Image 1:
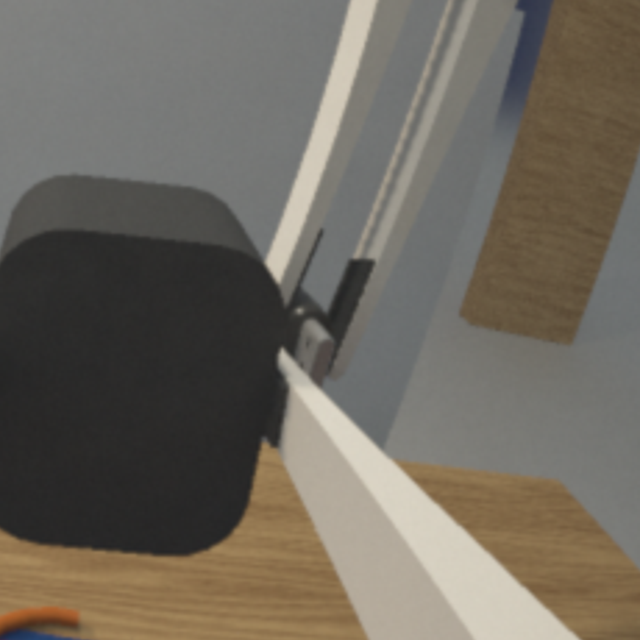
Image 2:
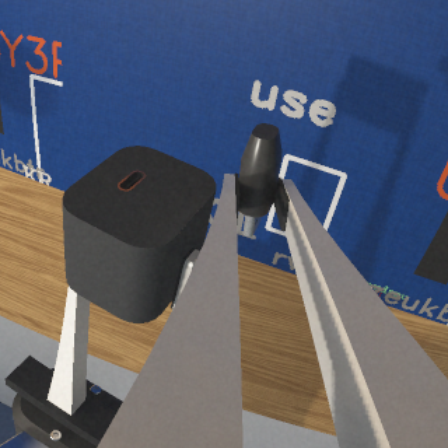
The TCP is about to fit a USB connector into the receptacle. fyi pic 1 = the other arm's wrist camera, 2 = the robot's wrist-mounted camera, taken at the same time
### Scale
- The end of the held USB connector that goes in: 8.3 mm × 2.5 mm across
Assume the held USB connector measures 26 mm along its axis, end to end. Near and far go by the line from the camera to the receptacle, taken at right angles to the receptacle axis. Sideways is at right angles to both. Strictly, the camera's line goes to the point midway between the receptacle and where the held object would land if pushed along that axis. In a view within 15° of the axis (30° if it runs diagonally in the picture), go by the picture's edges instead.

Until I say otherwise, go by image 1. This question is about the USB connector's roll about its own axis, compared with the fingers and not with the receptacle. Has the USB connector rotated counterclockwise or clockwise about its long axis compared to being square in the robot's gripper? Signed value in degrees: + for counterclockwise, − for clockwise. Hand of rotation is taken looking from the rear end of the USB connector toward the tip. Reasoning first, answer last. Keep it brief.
Across its tip, its midline runs from (312, 393) to (329, 337)
Square in the fingers, that would run from (304, 390) to (337, 340)
So it's rolled about 18° clockwise
Final answer: -18
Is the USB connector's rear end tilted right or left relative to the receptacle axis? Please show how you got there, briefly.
Tip at (320, 365)
10 mm back along its center line: (298, 338)
If it were straight, that would be at (305, 339)
The difference has a component of 6.9 px left
At about 6.86 px/mm, that's 6.9 / 6.86 = 1.0 mm
Its rear end leans asin(1.0 / 10) = 6° that way, so its tip points right
Final answer: left
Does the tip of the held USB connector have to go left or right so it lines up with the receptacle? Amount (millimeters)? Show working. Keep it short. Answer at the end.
Tip at (320, 365), receptacle at (82, 325)
Gap along the axis ≈ 0.5 mm
Pushed straight in, it lands at (321, 367)
Its miss has a component of 216.3 px right
Scale that way ≈ 7.61 px/mm
Offset = 216.3 / 7.61 = 28.4 mm
Final answer: left, 28.4 mm
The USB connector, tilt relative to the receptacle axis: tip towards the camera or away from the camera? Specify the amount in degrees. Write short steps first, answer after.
Tip at (320, 365)
10 mm back along its center line: (298, 338)
If it were straight, that would be at (305, 339)
The difference has a component of 3.8 px towards the camera
At about 6.41 px/mm, that's 3.8 / 6.41 = 0.6 mm
Its rear end leans asin(0.6 / 10) = 3° that way, so its tip points away from the camera
Final answer: away, 3°
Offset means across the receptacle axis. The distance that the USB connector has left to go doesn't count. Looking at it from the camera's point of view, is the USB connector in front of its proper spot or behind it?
behind
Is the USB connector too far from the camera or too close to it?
Too far from the camera, by 15.9 mm.
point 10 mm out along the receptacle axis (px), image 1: (83, 300)
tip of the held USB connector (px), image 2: (252, 227)
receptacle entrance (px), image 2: (131, 180)
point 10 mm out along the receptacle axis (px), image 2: (135, 147)
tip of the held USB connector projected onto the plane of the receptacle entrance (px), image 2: (251, 228)
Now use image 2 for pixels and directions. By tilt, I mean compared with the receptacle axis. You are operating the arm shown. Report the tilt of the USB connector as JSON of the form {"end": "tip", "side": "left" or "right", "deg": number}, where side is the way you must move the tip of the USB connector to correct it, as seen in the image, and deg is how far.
{"end": "tip", "side": "left", "deg": 6}
